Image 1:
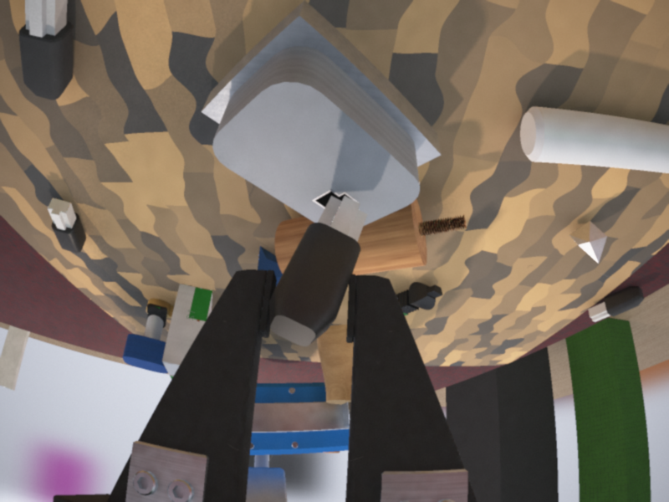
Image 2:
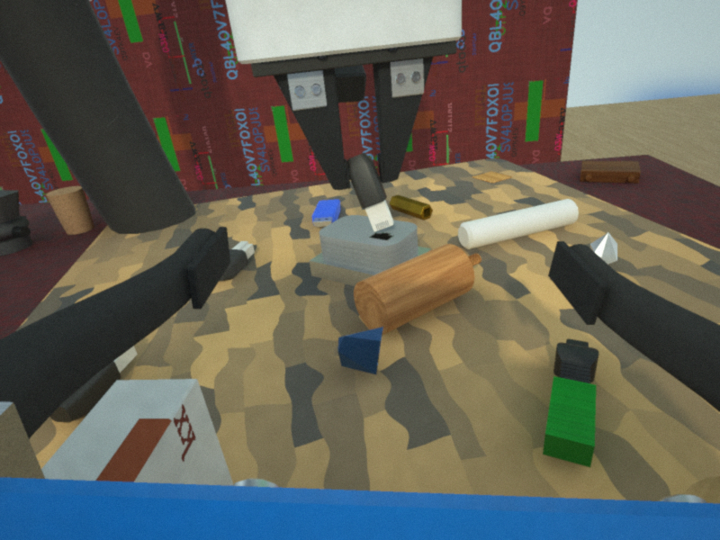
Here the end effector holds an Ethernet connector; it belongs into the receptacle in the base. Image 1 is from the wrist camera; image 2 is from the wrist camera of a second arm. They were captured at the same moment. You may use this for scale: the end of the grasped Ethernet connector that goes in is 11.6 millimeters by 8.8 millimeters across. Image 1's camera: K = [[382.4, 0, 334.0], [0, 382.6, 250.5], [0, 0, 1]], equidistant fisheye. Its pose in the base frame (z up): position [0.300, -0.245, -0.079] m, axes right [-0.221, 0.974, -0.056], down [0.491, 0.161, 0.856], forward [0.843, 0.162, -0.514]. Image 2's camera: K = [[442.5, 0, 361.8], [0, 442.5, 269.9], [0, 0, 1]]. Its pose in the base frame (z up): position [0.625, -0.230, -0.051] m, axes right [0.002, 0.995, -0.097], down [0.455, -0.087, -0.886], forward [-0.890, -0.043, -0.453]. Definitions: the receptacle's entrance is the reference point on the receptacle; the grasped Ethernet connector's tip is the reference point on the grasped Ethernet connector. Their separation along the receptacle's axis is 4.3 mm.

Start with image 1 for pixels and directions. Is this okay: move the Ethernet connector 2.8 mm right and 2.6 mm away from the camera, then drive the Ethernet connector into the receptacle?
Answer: Not yet. That move goes the wrong way. Swing the Ethernet connector's tail end 14 degrees right and 15 degrees away from the camera, pivoting on its tip. Roll it 28 degrees clockwise, as seen from its tail end. Shift the Ethernet connector 2.8 mm left and 2.6 mm away from the camera. Then guide it straight in.
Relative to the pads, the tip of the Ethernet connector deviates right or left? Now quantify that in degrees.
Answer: 13 degrees right
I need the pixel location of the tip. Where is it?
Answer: (345, 212)
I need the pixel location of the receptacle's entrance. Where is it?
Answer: (336, 205)
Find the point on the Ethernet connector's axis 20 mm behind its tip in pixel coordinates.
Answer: (324, 258)
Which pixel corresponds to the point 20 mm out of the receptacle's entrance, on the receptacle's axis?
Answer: (332, 263)
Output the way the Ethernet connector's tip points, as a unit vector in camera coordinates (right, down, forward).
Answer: [0.29, -0.66, 0.69]
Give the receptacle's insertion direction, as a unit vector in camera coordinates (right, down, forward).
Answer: [0.06, -0.86, 0.51]
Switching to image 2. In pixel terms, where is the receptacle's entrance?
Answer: (381, 236)
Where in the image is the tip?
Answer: (384, 227)
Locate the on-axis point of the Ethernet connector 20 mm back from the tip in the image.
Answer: (371, 194)
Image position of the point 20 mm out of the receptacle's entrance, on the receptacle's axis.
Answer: (378, 203)
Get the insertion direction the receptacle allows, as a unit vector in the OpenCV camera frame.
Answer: [0.10, 0.89, 0.45]
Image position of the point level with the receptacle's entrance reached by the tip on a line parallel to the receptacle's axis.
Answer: (384, 234)
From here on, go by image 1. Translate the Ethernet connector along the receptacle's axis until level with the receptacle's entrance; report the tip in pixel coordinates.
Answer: (346, 200)
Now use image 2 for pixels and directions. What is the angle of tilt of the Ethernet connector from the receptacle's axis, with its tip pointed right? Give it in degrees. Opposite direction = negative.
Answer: +17
